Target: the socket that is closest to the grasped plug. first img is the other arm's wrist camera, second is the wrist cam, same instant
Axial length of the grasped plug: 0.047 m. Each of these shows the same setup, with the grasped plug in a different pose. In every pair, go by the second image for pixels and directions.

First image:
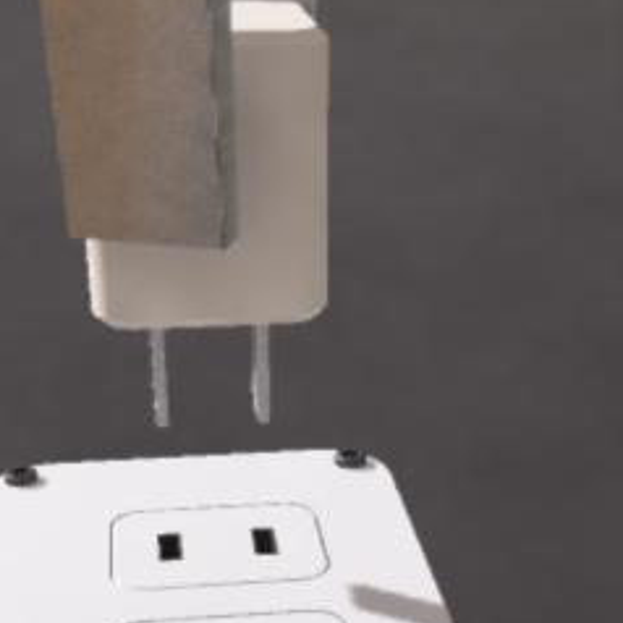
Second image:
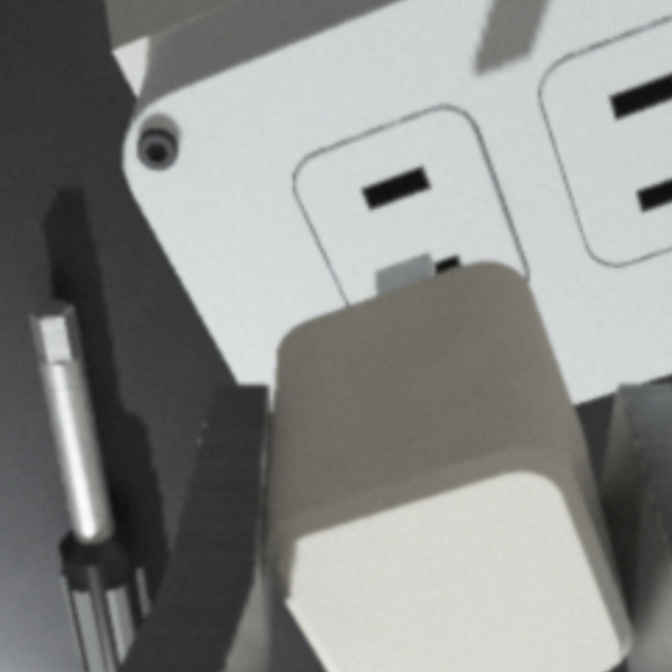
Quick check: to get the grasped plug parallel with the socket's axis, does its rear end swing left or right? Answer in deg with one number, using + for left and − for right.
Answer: 0

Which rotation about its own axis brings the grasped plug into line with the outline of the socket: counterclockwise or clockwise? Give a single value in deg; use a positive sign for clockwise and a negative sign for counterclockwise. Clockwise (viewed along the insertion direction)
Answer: 0

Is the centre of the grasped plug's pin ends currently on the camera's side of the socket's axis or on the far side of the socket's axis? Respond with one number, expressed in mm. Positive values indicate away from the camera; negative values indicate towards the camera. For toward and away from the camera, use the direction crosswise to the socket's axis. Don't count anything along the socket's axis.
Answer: 0.0
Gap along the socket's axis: 18.4 mm

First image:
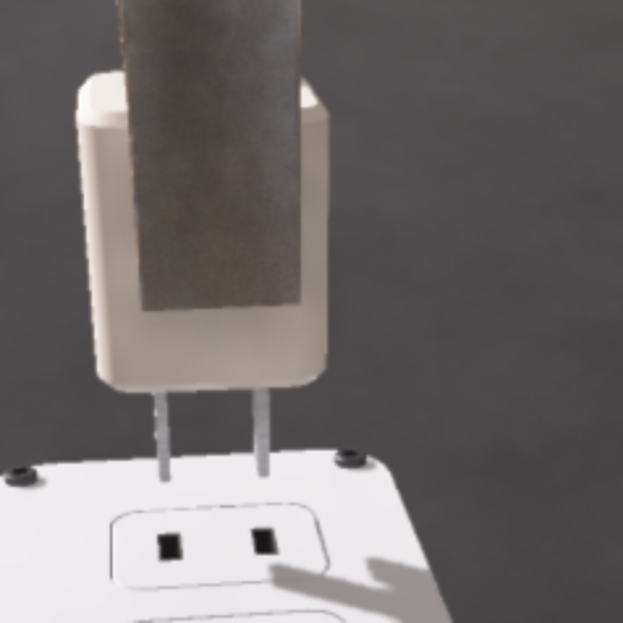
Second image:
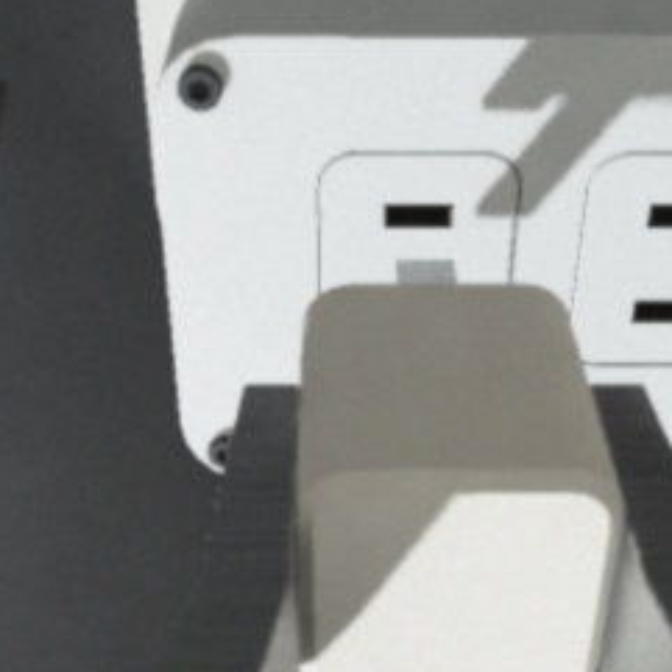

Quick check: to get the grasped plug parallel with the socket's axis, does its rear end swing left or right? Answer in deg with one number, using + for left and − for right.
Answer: 0

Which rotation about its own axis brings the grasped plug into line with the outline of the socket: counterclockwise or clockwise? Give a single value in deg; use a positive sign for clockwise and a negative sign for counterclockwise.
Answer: 0

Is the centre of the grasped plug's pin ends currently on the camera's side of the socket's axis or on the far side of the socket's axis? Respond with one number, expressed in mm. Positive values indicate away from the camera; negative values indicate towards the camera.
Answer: 0.1
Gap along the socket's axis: 10.7 mm

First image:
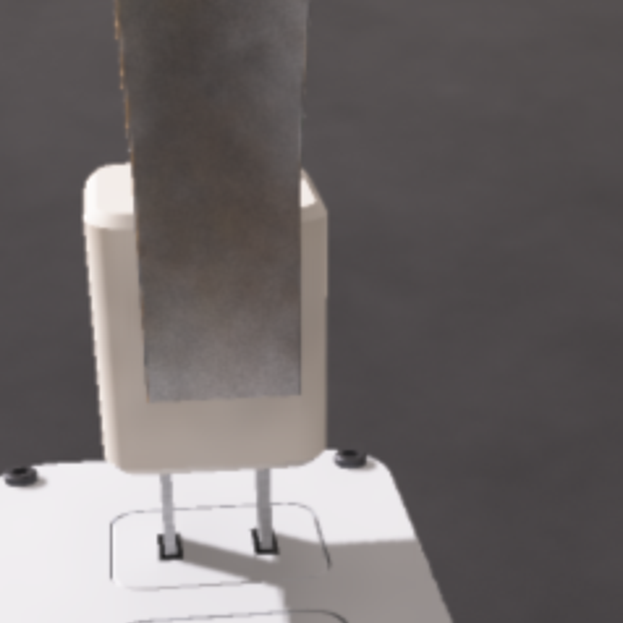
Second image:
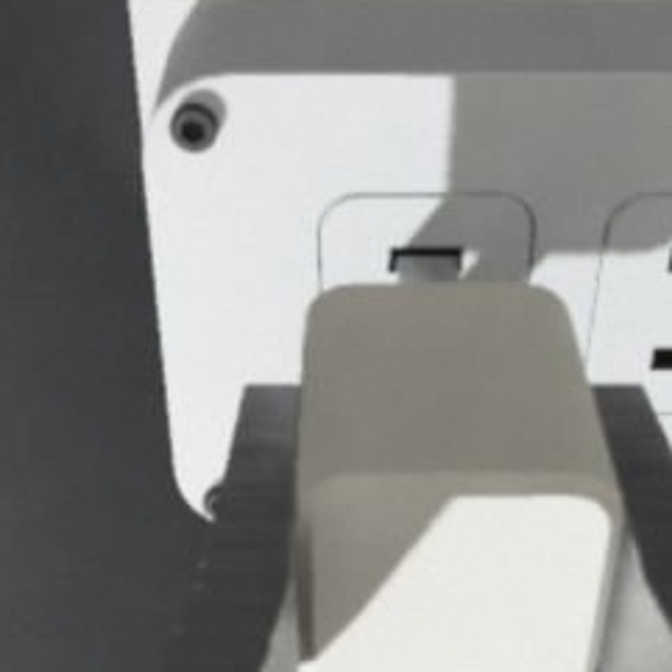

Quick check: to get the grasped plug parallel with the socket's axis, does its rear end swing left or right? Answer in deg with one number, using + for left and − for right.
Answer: 0

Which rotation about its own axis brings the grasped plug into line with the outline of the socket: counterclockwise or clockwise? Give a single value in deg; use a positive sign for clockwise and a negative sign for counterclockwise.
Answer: 0

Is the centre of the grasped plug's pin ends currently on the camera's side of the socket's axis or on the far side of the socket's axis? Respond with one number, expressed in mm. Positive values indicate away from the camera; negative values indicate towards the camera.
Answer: 0.0
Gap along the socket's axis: 0.1 mm
